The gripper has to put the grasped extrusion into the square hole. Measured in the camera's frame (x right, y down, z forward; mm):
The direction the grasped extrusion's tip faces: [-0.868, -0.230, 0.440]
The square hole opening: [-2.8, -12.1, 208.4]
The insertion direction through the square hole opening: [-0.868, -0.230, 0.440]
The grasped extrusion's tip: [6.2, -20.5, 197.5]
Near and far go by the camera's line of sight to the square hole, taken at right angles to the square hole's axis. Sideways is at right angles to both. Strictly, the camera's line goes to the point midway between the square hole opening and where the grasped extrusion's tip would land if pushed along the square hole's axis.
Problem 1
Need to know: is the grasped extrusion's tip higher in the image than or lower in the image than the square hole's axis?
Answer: Higher
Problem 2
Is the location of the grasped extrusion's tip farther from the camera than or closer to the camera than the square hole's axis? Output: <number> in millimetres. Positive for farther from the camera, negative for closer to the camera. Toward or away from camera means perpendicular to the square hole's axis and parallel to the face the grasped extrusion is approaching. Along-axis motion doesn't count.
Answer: -6.0
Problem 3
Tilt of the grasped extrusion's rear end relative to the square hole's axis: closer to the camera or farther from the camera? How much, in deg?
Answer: 0°
